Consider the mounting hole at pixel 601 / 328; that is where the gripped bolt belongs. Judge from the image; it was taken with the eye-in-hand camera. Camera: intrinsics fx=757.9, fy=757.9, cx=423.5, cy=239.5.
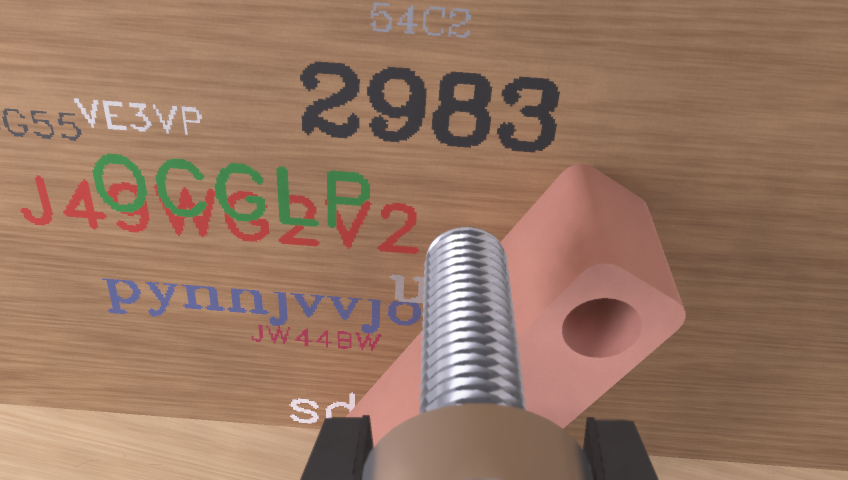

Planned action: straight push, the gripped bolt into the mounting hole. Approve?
No. Tilt the gripped bolt's tail end 2 degrees to the left, pivoting on its tip. Shift the gripped bolt 31.4 mm to the right and 27.7 mm away from the viewer. Then slide it straight in.
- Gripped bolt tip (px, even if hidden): (465, 258)
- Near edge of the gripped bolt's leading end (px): (460, 227)
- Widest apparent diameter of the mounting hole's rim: 80 px
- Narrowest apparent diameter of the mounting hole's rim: 59 px
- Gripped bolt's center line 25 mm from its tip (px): (468, 324)
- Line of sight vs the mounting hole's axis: 42 degrees
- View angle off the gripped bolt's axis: 34 degrees
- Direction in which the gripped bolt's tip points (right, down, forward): [0.02, -0.54, 0.84]
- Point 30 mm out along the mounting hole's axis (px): (620, 417)
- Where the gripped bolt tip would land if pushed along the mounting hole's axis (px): (465, 255)
